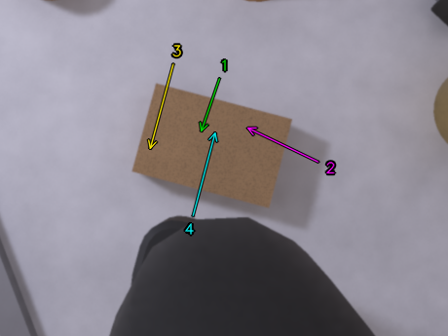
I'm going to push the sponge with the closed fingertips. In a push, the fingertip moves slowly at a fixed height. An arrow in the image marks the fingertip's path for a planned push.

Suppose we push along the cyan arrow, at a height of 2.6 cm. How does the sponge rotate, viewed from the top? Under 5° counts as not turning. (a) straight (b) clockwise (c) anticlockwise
a
